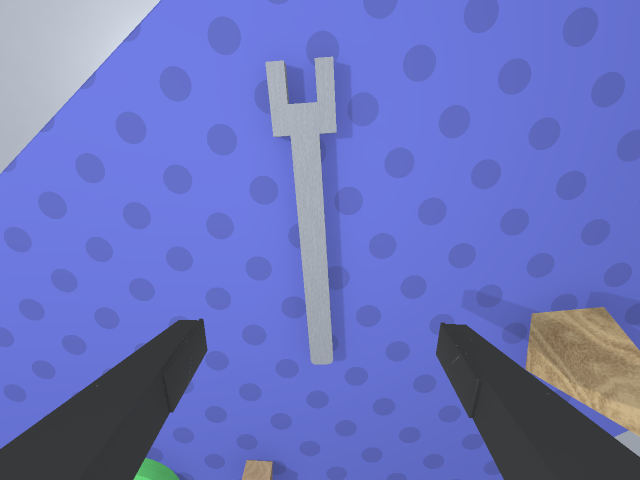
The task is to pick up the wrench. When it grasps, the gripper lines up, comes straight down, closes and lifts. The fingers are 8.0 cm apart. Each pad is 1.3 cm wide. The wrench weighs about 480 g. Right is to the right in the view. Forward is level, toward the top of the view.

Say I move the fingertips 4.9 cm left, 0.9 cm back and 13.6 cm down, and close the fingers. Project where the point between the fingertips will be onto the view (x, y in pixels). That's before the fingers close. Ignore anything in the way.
(260, 239)

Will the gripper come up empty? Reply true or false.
true
